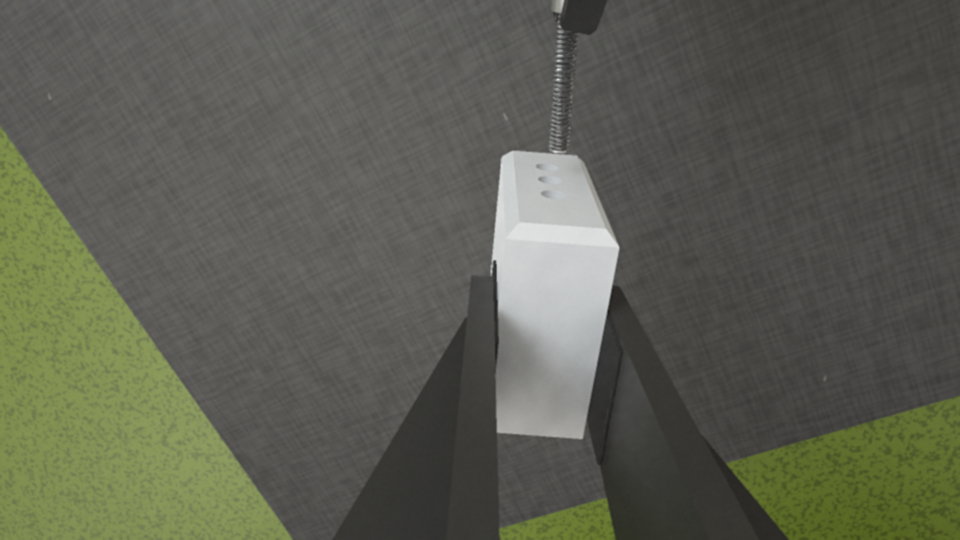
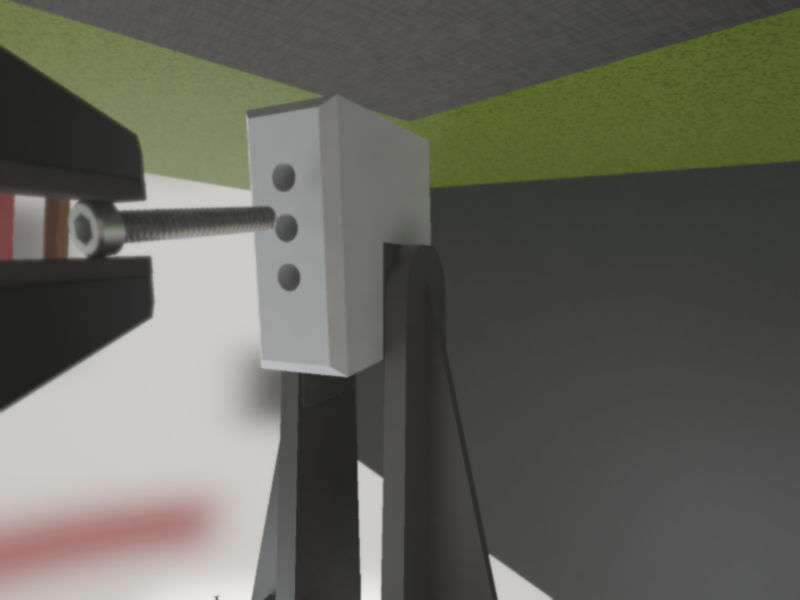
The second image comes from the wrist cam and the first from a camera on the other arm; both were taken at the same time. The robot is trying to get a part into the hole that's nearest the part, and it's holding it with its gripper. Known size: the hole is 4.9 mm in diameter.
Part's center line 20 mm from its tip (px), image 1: x=566, y=42
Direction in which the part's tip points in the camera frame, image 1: [0.00, 0.85, 0.53]
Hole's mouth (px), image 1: x=550, y=180
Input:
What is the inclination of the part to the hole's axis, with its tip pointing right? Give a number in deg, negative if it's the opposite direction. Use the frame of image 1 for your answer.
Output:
+3
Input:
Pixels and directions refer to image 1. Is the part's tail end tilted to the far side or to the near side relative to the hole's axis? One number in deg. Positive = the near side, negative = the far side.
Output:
+5
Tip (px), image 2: x=268, y=218
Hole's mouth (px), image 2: x=286, y=227
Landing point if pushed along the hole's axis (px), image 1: x=554, y=178
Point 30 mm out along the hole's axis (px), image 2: x=120, y=222
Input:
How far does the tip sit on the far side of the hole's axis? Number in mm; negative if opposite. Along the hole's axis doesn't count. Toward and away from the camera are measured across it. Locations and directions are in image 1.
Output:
+1
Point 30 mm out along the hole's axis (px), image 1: x=571, y=16
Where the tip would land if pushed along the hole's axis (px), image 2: x=291, y=219
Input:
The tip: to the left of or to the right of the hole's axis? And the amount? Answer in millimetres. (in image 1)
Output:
Right, 1 mm
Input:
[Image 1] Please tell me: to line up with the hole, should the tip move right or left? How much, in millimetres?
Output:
Left, 1 mm
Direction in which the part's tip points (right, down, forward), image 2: [0.47, -0.19, 0.86]
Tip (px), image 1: x=558, y=149
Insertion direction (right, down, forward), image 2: [0.42, -0.11, 0.90]
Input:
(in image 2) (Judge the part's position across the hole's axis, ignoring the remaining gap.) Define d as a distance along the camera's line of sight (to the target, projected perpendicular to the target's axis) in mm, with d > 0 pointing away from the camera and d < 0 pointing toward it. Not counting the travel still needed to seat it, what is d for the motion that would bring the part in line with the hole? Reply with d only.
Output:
1
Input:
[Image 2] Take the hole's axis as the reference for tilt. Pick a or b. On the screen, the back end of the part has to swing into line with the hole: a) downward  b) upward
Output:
b
